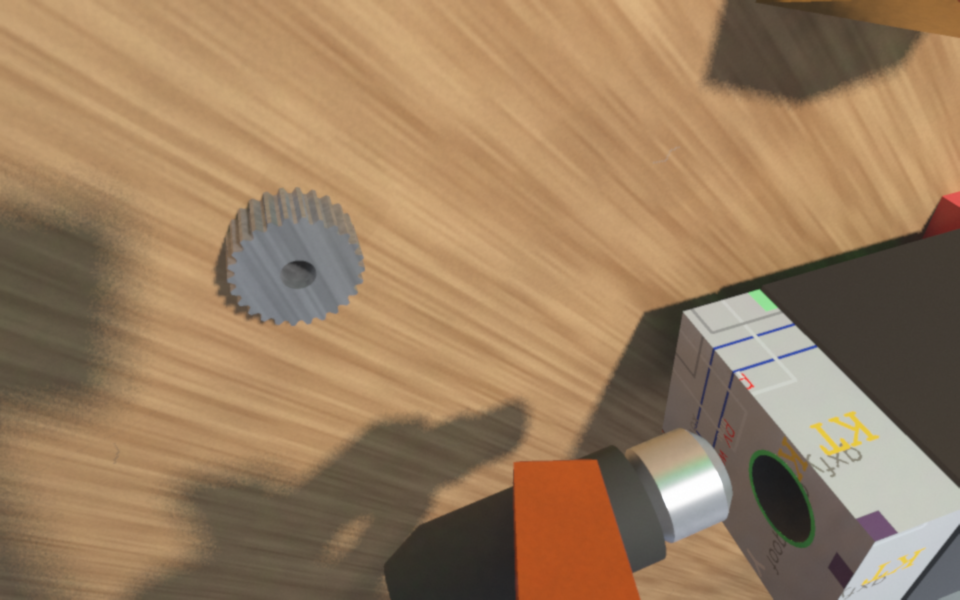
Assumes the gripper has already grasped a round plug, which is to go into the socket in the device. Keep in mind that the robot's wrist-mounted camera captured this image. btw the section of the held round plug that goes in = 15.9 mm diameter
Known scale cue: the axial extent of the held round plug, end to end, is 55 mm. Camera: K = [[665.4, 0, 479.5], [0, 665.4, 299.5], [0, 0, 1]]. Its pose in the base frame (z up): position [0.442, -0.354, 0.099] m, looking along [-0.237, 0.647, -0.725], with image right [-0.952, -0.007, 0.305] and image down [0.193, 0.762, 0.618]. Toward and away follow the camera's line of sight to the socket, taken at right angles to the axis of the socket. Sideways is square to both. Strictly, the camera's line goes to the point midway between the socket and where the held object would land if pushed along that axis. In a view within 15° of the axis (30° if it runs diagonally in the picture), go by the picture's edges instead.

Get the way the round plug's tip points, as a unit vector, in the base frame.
[-0.98, -0.20, -0.02]
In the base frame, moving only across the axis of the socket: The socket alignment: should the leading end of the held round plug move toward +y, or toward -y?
+y
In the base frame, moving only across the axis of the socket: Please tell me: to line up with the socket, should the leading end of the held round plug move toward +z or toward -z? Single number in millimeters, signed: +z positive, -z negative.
0.4
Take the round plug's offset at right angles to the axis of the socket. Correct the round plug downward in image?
Yes
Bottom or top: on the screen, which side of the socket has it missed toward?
top
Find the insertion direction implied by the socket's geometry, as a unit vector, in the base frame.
[-1.00, -0.08, 0.00]
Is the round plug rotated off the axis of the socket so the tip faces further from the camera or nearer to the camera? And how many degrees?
6° nearer
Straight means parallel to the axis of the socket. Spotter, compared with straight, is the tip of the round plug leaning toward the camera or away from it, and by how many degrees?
Toward the camera, 6°
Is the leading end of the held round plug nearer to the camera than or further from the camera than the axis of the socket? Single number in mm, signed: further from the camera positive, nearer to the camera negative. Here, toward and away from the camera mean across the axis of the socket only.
-16.4
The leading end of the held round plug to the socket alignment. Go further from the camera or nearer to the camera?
Further
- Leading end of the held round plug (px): [712, 467]
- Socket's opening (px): [779, 498]
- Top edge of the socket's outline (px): [759, 455]
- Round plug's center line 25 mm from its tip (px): [573, 527]
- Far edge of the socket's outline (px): [760, 503]
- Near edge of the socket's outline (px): [802, 491]
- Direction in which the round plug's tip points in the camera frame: [0.93, -0.35, 0.12]
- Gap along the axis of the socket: 17.4 mm
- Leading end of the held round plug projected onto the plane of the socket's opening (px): [803, 437]
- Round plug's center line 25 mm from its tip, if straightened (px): [572, 515]
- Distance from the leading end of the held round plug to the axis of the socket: 18.4 mm
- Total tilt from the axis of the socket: 7°
